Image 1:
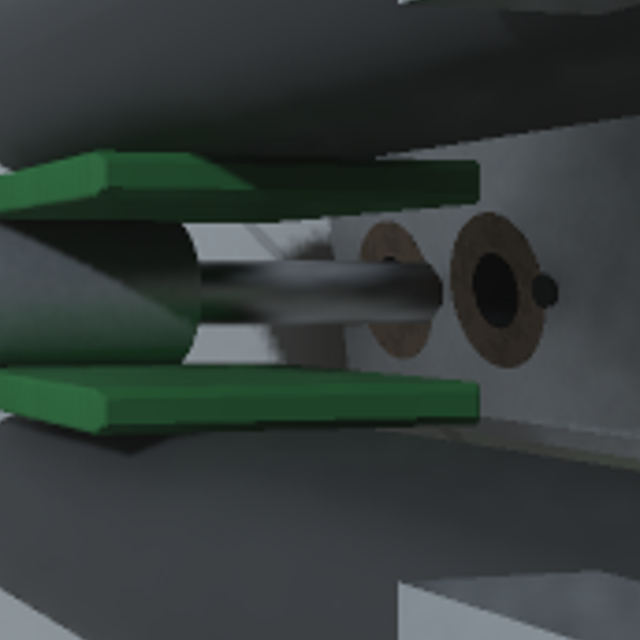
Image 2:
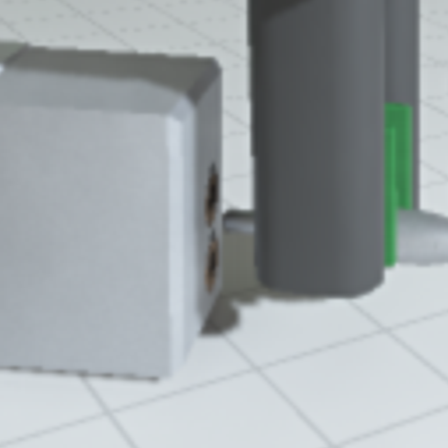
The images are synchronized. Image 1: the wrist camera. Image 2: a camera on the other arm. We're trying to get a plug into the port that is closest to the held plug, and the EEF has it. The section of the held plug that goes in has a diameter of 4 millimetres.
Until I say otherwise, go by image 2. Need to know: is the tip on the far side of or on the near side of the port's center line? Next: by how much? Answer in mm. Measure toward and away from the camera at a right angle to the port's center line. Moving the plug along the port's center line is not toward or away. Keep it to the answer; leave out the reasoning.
far side, 1.4 mm
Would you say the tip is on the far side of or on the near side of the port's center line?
far side
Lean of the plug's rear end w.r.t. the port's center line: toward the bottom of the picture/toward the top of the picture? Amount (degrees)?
down, 1°
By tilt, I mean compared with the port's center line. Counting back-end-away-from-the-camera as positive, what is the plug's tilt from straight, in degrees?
-8 degrees
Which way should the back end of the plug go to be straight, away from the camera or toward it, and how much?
Away from the camera, 8 degrees.
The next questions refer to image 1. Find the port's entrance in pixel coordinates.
(495, 290)
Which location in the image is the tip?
(430, 293)
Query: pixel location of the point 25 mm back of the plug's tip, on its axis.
(62, 293)
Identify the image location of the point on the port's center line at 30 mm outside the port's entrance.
(35, 363)
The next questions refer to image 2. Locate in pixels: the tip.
(224, 219)
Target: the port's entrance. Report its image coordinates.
(211, 197)
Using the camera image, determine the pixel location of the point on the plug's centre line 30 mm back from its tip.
(397, 235)
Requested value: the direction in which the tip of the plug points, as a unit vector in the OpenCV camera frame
[-0.98, -0.05, 0.21]
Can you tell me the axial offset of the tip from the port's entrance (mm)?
2.2 mm
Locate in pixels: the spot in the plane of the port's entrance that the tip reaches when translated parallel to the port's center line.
(211, 218)
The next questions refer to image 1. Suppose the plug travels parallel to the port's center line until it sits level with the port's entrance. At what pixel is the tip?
(461, 288)
